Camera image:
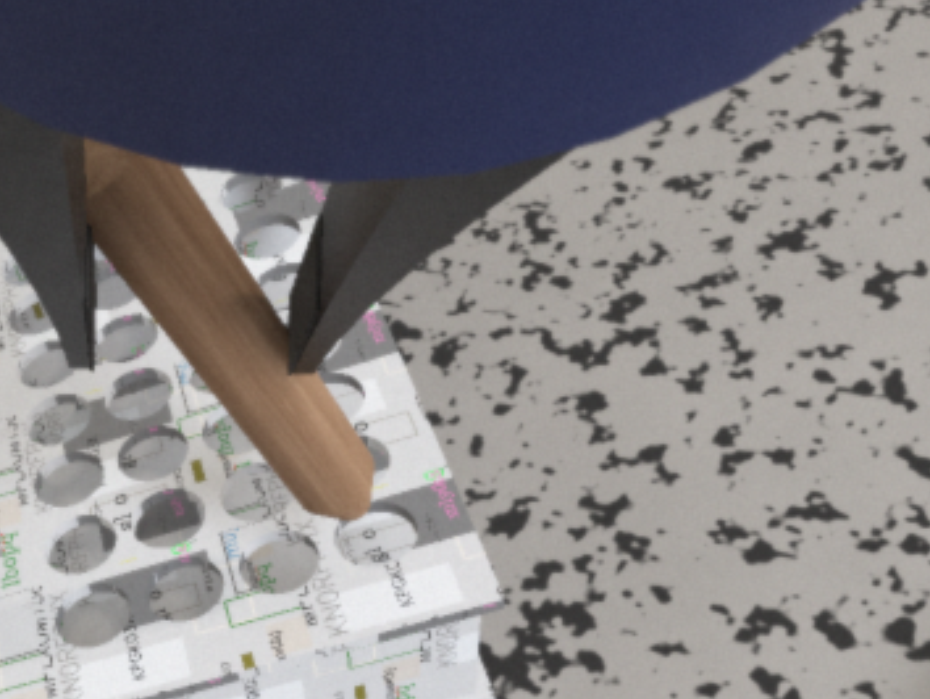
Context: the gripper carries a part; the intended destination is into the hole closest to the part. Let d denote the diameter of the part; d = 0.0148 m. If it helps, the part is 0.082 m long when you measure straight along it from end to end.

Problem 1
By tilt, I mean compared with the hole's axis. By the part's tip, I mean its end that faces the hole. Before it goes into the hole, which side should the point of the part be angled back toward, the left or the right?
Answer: It should be angled back toward the left.

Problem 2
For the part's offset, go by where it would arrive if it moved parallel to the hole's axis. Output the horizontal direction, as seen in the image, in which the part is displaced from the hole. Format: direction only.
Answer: left

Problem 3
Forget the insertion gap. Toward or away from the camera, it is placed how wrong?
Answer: Too much toward the camera

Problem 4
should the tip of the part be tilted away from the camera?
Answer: no

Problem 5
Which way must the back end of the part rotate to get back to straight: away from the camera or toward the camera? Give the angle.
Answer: Away from the camera, 2°

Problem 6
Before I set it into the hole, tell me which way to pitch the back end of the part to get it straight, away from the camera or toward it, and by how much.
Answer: Away from the camera by 2°
